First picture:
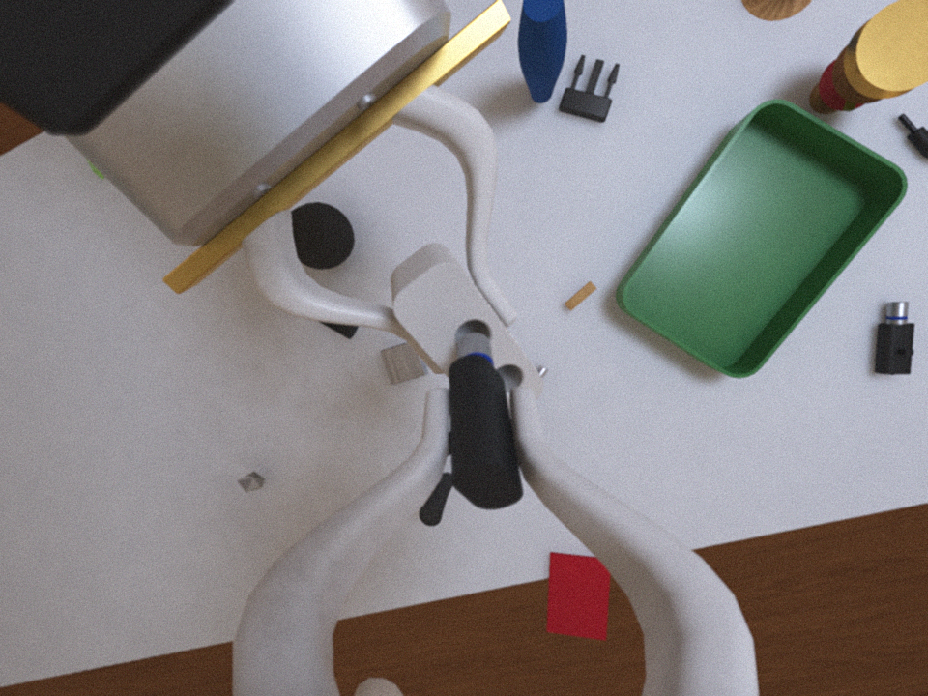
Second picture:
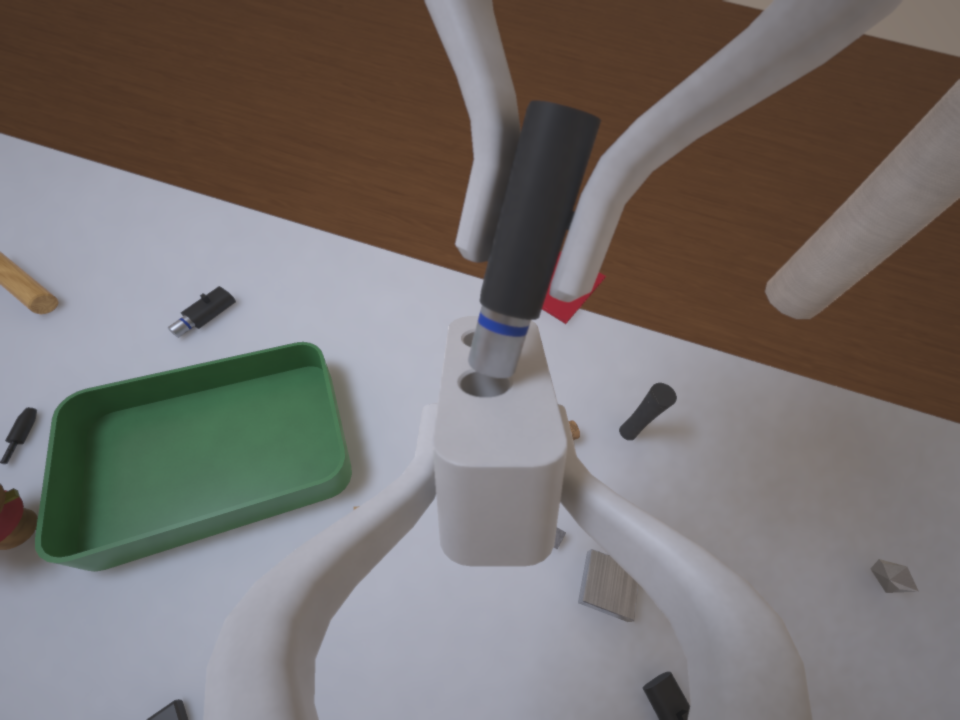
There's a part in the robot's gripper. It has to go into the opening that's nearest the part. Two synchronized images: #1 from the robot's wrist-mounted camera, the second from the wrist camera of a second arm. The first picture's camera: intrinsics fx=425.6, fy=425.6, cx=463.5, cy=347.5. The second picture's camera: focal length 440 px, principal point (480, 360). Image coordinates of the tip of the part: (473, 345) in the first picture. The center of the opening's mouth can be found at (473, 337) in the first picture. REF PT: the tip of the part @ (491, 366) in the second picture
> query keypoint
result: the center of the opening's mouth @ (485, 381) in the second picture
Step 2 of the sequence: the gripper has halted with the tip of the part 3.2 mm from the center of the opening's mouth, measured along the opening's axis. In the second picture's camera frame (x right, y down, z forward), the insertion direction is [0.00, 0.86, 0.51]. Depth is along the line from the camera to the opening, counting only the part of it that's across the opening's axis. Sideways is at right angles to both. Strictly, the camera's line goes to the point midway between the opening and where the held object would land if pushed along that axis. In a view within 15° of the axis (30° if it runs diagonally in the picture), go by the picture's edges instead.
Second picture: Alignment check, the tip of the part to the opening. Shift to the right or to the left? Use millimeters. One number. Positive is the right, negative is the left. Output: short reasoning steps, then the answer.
Leading end at (491, 366), opening at (485, 381)
Gap along the axis ≈ 3.2 mm
Pushed straight in, it lands at (490, 379)
Its miss has a component of 5.6 px to the right
Scale that way ≈ 4.68 px/mm
Offset = 5.6 / 4.68 = 1.2 mm
Answer: -1.2
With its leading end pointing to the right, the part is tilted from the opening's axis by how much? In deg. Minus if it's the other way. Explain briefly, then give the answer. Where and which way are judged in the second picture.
Leading end at (491, 366)
30 mm back along its center line: (531, 223)
If it were straight, that would be at (493, 221)
The difference has a component of 39.6 px to the right
At about 5.55 px/mm, that's 39.6 / 5.55 = 7.1 mm
Its rear end leans asin(7.1 / 30) = 14° that way, so its leading end points to the left
Answer: -14
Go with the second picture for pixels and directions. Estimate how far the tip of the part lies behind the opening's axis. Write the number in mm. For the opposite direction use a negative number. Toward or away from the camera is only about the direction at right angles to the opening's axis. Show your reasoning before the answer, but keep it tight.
The second picture: leading end at (491, 366), opening at (485, 381)
The first picture: leading end at (473, 345), opening at (473, 337)
Let g be the gap along the axis, d the offset away from the second picture's camera, and s the offset to the right in the second picture
s ≈ 1.2 mm
In the second picture it looks 3.1 mm out along the axis: 0.84 g + 0.55 d = 3.1
In the first picture it looks 2.3 mm out along the axis: 0.45 g + 0.88 d + 0.15 s = 2.3
Solving: g = 3.2 mm, d = 0.8 mm
Answer: 0.8
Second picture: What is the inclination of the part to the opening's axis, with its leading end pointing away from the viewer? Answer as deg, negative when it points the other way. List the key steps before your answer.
If it were straight, the part would be seen about 59° from end-on
It's seen about 67° from end-on
Its rear end leans 67 - 59 = 8° away from the viewer, so its leading end points toward the viewer
Answer: -8
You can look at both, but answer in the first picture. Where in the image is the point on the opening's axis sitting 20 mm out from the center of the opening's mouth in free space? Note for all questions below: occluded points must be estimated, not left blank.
(488, 368)
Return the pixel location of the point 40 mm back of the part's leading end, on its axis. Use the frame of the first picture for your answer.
(485, 456)
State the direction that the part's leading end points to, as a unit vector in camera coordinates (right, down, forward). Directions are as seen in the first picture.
[-0.05, -0.64, 0.77]
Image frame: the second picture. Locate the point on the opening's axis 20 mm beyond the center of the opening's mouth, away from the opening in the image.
(485, 293)
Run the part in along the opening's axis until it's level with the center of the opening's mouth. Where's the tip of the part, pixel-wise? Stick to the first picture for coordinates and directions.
(471, 341)
